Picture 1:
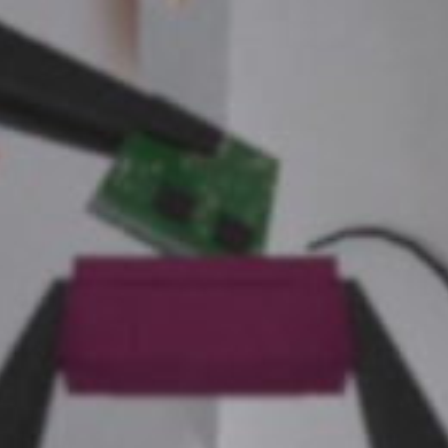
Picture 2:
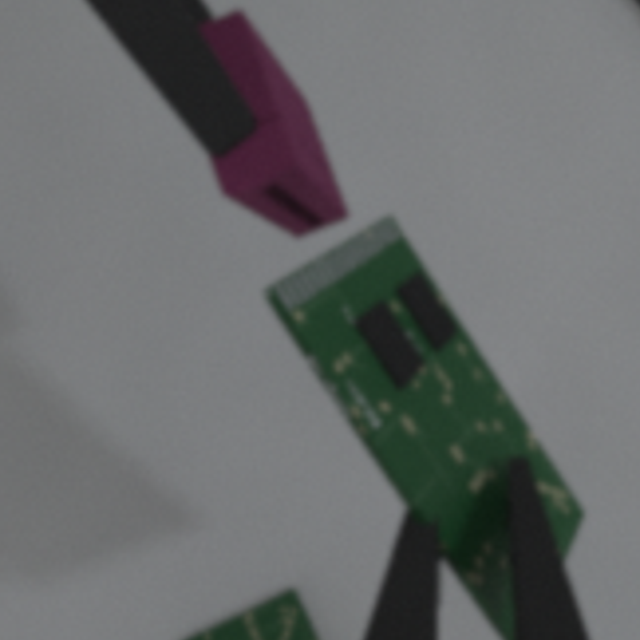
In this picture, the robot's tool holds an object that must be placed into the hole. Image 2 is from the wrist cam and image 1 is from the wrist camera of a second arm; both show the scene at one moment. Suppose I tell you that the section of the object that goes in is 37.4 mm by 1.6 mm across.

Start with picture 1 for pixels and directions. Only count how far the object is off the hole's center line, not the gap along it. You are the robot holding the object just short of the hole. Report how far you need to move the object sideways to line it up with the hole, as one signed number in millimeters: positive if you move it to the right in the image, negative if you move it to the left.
+6.4 mm

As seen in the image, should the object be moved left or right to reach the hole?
Right

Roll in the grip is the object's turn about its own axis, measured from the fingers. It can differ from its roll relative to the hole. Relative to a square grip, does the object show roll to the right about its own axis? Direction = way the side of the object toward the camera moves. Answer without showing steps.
yes

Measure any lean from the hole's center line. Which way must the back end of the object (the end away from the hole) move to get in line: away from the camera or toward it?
Toward it

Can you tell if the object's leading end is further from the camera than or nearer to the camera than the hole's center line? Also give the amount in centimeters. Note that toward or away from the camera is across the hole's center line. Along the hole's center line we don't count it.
further, 0.42 cm

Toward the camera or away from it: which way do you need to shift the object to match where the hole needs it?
Toward

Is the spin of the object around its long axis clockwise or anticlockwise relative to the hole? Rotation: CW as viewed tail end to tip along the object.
anticlockwise
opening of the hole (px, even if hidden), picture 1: (205, 274)
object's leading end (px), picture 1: (171, 255)
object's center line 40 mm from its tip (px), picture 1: (204, 163)
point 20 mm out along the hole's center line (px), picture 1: (205, 201)
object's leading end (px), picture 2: (333, 248)
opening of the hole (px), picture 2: (296, 209)
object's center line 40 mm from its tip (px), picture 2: (483, 474)
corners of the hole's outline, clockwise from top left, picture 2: (258, 191), (276, 183), (326, 223), (312, 228)
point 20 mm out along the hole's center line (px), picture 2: (342, 331)
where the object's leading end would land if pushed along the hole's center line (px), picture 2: (312, 192)
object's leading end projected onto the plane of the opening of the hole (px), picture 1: (169, 289)
